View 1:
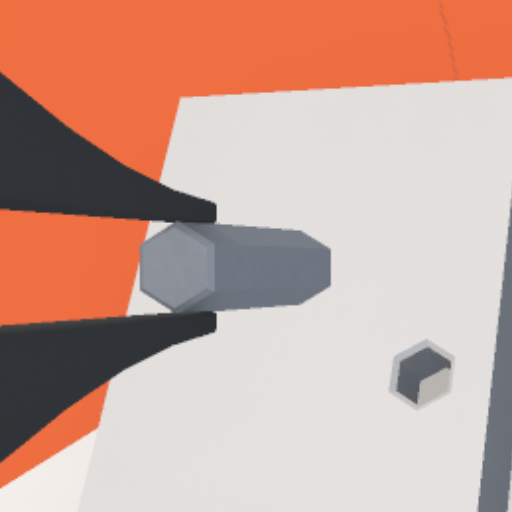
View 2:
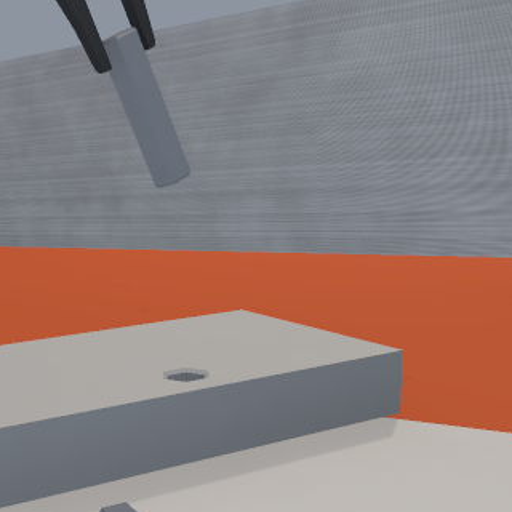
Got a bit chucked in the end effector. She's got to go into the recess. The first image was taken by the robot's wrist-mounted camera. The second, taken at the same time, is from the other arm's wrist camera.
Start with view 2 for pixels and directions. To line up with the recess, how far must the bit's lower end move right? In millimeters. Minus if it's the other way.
1.5

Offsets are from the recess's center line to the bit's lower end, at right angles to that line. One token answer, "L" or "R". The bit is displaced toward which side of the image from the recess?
L

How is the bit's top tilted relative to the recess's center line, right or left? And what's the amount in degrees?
19° left

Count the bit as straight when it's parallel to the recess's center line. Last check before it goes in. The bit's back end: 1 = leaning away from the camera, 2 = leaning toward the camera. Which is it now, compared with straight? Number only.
2

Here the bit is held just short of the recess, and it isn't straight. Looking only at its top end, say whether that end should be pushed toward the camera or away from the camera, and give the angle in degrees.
Away from the camera, 15°
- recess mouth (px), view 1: [421, 374]
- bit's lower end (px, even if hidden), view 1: [302, 267]
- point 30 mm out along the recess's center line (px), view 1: [351, 301]
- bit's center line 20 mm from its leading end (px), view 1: [227, 267]
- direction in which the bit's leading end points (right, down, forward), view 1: [0.22, 0.00, 0.98]
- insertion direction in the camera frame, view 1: [0.25, 0.41, 0.88]
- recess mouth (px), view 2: [185, 374]
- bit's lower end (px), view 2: [173, 179]
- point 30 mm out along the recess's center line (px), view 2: [182, 244]
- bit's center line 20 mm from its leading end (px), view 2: [138, 90]
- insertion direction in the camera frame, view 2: [0.05, 0.97, 0.23]
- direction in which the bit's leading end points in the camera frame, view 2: [0.40, 0.82, 0.41]
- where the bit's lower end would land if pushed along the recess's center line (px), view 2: [179, 374]
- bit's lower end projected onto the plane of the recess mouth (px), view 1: [416, 382]
